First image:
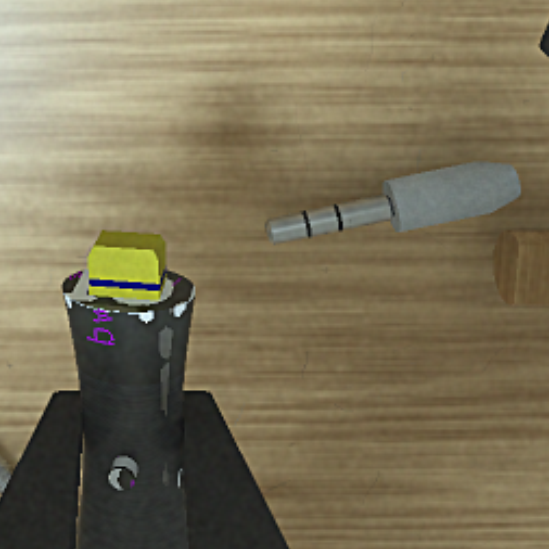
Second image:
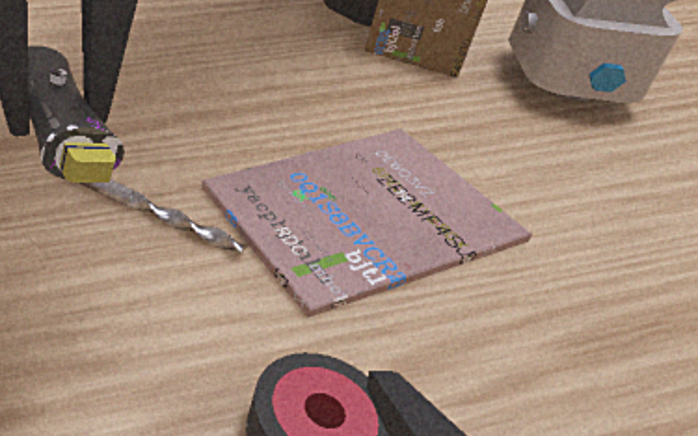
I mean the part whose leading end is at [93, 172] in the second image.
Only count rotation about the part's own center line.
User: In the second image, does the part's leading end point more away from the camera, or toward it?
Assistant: toward
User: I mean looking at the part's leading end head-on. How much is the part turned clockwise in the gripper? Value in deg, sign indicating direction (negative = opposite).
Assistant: +11
